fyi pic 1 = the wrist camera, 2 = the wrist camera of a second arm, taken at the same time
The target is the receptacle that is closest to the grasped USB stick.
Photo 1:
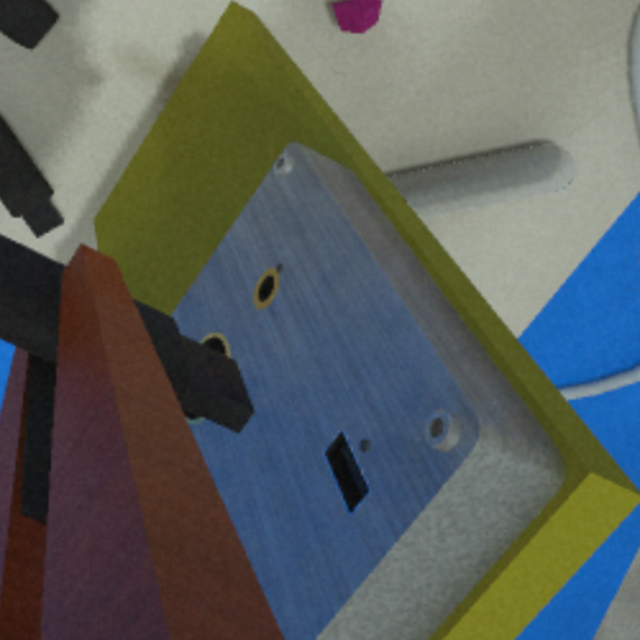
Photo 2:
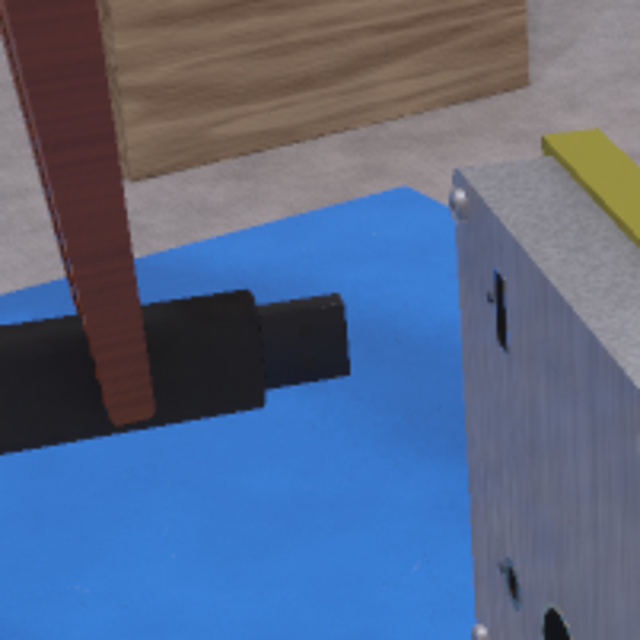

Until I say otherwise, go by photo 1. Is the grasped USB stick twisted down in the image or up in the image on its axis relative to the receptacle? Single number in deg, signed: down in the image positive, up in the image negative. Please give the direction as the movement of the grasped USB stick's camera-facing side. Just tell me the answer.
-1
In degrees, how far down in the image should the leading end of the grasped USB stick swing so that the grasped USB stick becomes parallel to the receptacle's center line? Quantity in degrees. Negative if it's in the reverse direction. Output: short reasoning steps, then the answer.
Leading end at (237, 396)
30 mm back along its center line: (66, 315)
If it were straight, that would be at (63, 319)
The difference has a component of 4.7 px up in the image
At about 7.19 px/mm, that's 4.7 / 7.19 = 0.7 mm
Its tail end leans asin(0.7 / 30) = 1° that way, so its leading end points down in the image
Answer: -1
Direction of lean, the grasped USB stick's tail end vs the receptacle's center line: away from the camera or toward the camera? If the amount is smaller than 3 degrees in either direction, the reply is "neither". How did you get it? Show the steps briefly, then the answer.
If it were straight, the grasped USB stick would be seen about 61° from end-on
It's seen about 60° from end-on
Its tail end leans 61 - 60 = 1° toward the camera, so its leading end points away from the camera
Answer: neither
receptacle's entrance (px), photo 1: (346, 470)
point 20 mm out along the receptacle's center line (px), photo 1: (238, 423)
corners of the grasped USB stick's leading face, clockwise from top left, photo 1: (236, 360), (256, 412), (239, 435), (221, 381)
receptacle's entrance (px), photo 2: (501, 311)
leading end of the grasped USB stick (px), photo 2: (344, 334)
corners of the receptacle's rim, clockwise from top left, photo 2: (494, 267), (504, 280), (507, 354), (497, 341)
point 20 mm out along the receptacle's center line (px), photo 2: (365, 335)
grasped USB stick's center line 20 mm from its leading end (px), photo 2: (198, 358)
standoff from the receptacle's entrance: 22.1 mm
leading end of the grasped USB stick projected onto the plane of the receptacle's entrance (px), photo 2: (494, 308)
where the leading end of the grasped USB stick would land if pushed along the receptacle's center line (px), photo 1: (357, 448)
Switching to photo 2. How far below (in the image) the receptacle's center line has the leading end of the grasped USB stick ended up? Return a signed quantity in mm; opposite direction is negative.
-0.7
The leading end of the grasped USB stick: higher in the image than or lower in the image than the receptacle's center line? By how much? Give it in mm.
higher, 0.7 mm
